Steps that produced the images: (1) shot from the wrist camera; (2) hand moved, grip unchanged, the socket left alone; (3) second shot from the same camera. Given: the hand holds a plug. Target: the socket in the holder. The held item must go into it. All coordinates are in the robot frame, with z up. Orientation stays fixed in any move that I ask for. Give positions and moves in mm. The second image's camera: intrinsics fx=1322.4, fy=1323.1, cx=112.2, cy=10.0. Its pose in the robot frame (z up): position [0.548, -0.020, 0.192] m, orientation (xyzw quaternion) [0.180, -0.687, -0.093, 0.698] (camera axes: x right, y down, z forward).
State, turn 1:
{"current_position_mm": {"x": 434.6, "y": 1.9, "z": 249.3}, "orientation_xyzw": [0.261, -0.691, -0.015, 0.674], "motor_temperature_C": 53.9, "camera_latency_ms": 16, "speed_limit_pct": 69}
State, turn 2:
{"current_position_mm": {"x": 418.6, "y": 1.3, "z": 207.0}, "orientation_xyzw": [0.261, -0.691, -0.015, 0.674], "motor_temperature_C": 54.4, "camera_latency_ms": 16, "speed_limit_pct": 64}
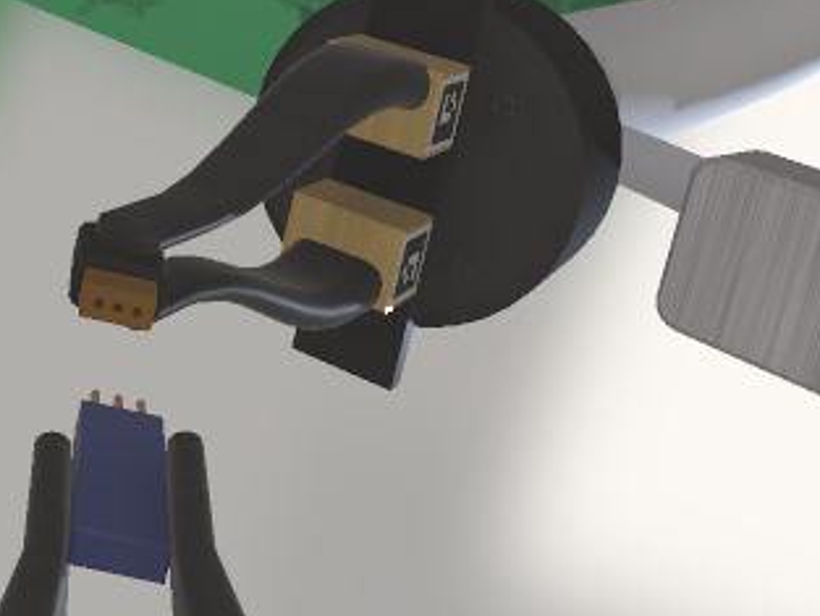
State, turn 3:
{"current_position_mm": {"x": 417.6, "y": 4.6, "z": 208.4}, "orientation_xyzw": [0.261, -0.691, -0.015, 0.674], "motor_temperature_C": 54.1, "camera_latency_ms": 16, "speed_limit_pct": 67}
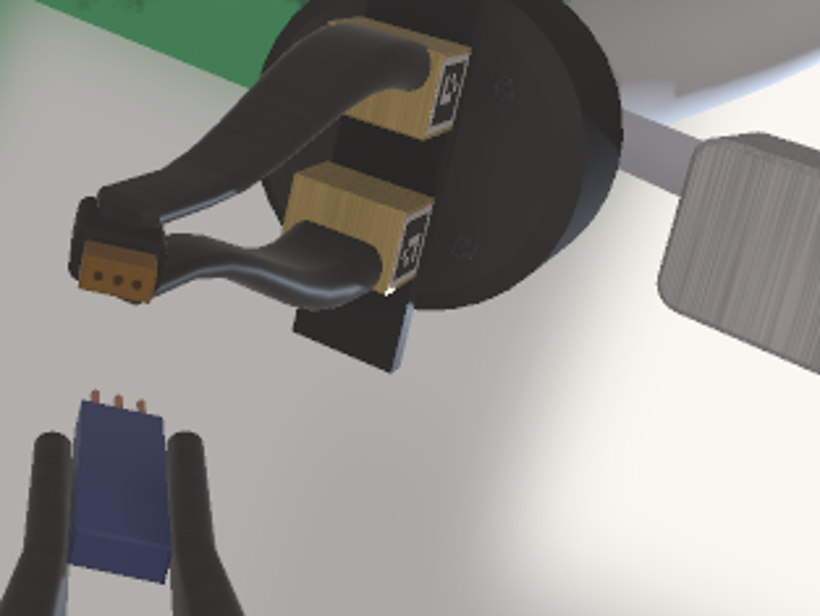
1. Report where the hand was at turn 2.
{"x": 418.6, "y": 1.3, "z": 207.0}
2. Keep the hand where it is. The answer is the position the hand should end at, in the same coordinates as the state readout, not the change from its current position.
{"x": 417.6, "y": 4.6, "z": 208.4}
